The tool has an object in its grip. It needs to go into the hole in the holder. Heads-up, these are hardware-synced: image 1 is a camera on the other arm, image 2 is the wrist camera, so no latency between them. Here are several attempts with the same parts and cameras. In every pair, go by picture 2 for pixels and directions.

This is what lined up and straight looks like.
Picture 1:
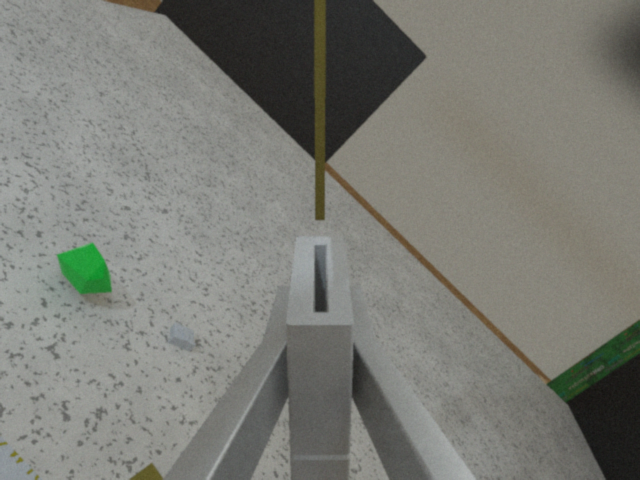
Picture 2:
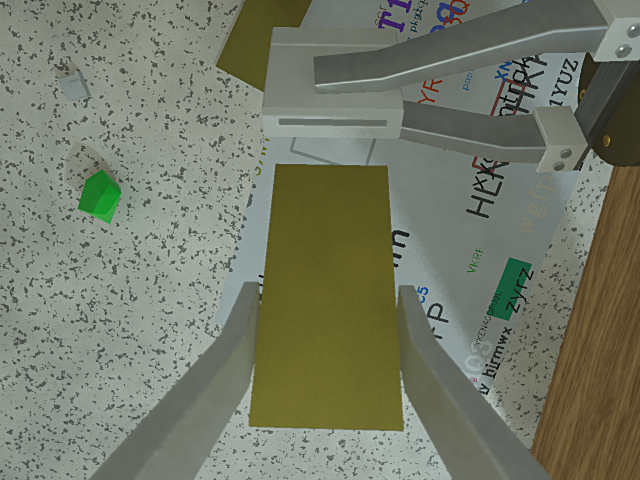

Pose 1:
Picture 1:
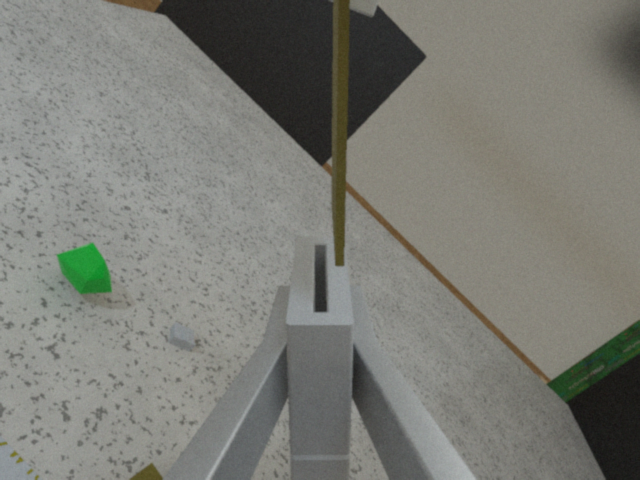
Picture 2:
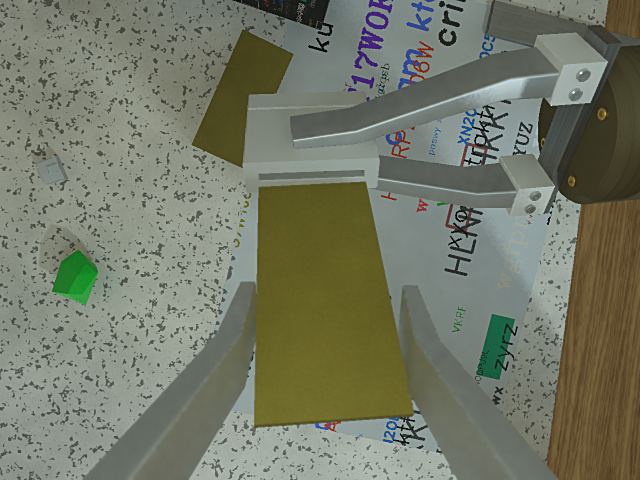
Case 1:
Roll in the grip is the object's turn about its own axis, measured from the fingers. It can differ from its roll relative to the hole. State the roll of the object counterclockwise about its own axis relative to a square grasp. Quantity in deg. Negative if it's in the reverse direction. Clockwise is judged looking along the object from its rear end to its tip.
0
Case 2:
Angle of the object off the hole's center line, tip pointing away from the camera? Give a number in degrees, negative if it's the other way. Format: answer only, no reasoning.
0
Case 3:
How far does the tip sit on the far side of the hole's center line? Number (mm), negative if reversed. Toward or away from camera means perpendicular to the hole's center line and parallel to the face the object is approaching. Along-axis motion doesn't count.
-4.4
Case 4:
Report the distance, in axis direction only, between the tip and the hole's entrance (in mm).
11.5 mm

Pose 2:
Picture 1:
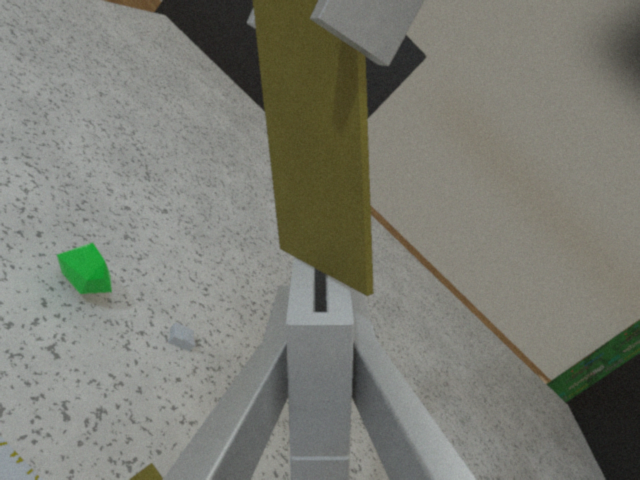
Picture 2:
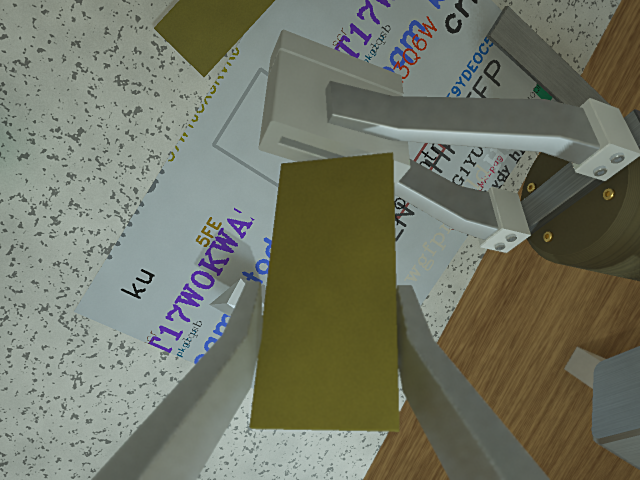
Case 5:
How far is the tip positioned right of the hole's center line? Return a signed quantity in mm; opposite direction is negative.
0.2
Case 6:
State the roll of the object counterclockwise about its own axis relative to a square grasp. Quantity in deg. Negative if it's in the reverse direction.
12
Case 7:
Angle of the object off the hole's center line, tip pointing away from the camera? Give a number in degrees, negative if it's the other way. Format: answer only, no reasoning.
-4
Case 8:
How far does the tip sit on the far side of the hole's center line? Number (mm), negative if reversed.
-0.4
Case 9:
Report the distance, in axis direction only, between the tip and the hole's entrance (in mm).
1.0 mm

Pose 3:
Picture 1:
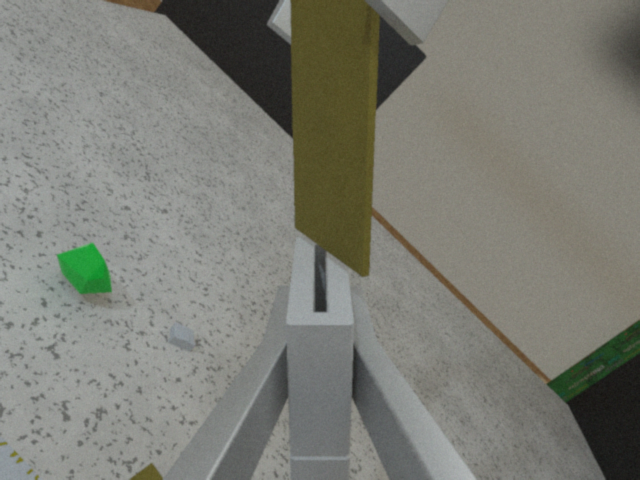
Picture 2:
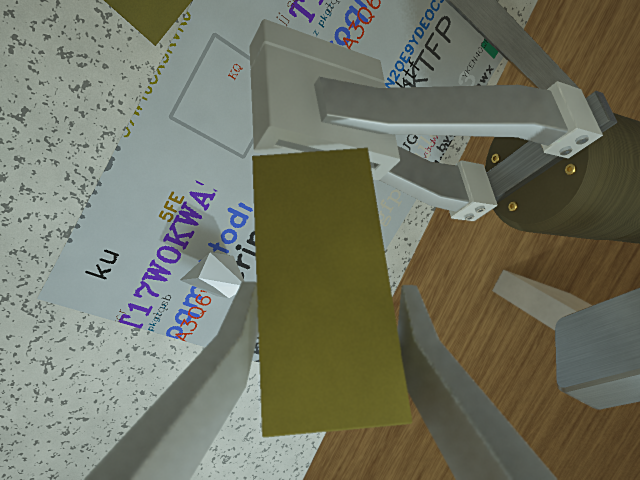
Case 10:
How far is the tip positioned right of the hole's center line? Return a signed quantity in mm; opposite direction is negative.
-6.7
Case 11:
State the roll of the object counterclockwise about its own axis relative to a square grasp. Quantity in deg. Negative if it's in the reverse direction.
0
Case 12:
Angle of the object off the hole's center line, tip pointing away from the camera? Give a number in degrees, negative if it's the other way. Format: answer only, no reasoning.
0
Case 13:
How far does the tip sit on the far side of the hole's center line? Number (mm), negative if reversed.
-6.8
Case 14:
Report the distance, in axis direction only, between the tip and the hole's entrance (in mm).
2.8 mm
